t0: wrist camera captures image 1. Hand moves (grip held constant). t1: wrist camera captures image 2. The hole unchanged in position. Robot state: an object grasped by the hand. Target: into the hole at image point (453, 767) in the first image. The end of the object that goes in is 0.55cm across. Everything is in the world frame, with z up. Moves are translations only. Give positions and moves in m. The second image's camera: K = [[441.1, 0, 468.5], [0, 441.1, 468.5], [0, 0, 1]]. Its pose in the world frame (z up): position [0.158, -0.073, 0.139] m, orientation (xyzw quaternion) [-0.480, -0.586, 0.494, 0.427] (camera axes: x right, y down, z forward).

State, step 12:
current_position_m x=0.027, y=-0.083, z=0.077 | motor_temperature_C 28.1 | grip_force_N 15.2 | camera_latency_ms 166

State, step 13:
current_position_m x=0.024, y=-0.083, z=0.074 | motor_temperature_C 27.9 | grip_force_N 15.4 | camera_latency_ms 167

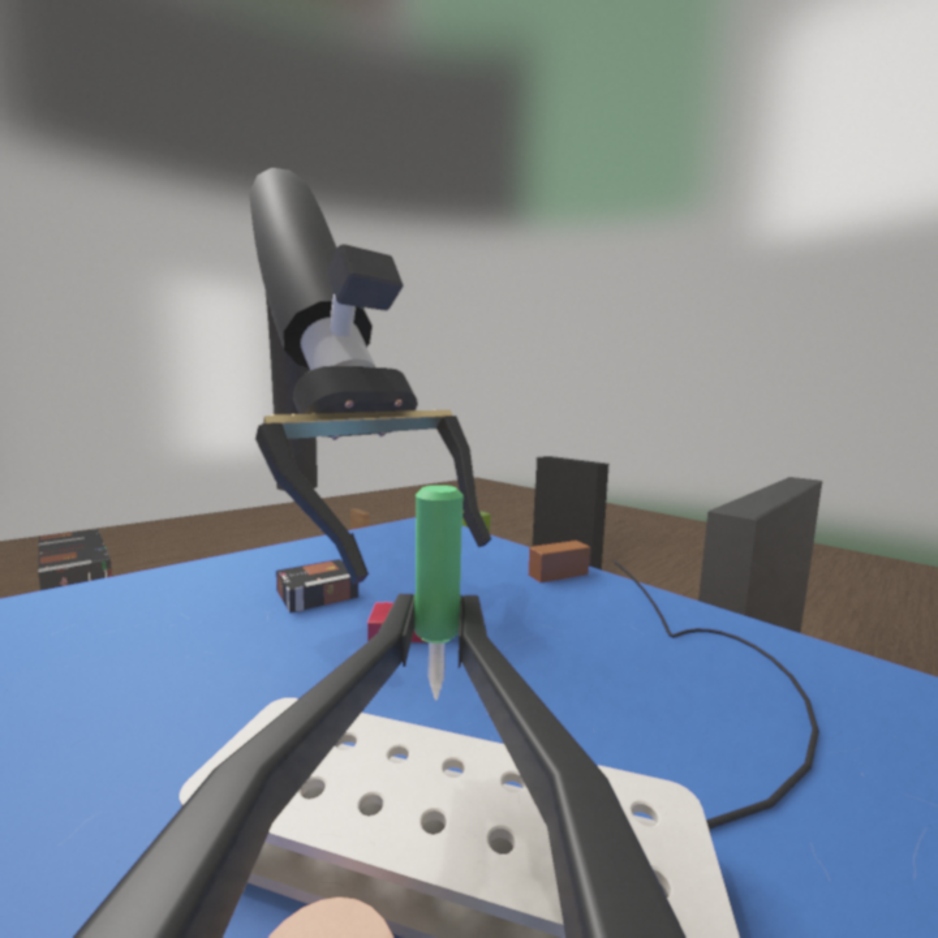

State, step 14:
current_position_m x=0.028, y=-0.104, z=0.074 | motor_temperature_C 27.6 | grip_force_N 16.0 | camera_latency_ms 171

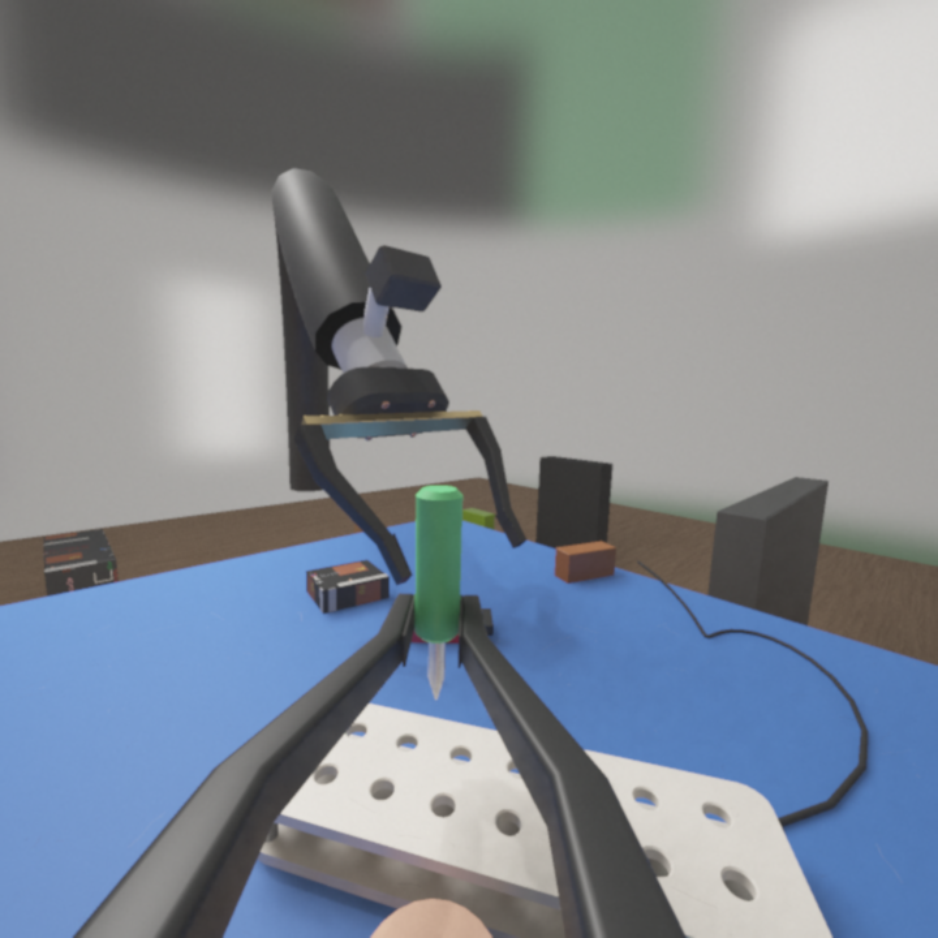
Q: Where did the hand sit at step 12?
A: x=0.027, y=-0.083, z=0.077
